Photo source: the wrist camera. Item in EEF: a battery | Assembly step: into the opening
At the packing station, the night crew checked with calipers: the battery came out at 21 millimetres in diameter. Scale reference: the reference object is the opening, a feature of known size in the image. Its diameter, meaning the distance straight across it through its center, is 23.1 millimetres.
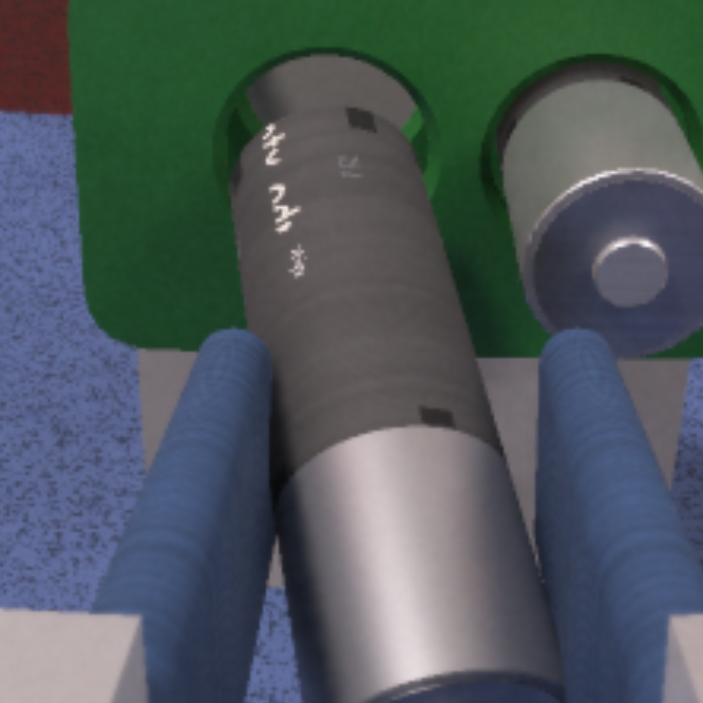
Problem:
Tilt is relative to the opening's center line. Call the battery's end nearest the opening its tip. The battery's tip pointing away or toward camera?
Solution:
toward
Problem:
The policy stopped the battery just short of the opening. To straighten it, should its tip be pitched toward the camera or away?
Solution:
Its tip should be pitched away from the camera.
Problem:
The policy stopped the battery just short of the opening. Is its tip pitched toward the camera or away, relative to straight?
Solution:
Its tip is pitched toward the camera.
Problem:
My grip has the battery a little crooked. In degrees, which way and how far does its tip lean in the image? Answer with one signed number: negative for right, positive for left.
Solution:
10°
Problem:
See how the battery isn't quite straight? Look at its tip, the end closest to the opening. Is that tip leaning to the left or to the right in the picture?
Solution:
Left
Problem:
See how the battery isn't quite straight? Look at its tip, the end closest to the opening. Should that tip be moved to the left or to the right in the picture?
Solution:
Right
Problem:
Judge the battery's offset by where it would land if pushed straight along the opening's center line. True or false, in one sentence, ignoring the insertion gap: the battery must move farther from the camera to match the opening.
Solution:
False, it must not move farther from the camera.
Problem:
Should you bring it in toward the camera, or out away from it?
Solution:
In toward the camera
